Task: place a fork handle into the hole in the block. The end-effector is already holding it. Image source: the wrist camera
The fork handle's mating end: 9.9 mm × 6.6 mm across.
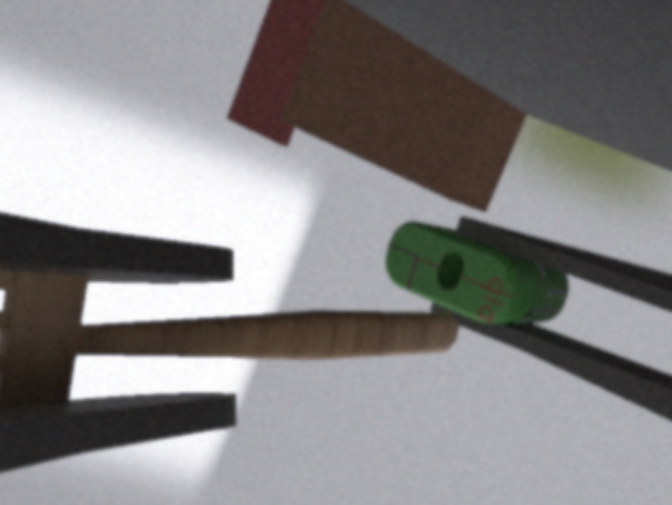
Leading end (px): (451, 332)
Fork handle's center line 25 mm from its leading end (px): (393, 333)
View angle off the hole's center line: 30.7 degrees
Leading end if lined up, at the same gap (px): (407, 266)
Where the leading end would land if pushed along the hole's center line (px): (491, 331)

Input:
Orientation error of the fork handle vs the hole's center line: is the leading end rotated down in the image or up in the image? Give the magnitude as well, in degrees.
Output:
0.1 degrees up

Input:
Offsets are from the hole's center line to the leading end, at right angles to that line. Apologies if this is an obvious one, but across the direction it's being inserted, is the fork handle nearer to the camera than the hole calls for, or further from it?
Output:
nearer

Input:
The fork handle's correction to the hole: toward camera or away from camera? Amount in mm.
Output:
Away from camera, 14 mm.

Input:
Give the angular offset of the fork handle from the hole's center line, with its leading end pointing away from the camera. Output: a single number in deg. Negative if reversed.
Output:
0.0

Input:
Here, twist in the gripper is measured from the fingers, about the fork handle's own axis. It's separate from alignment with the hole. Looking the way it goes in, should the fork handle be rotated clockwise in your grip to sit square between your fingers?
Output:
No

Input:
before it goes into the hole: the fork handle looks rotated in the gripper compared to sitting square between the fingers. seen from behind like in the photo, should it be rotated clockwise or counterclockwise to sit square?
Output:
counterclockwise

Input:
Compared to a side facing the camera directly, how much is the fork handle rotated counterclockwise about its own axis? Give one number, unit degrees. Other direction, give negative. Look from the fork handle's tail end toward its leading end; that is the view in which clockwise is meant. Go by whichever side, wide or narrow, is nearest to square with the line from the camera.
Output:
-14.4

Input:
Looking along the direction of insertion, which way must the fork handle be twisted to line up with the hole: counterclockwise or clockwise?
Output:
clockwise

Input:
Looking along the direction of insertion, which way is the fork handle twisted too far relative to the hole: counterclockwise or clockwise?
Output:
counterclockwise
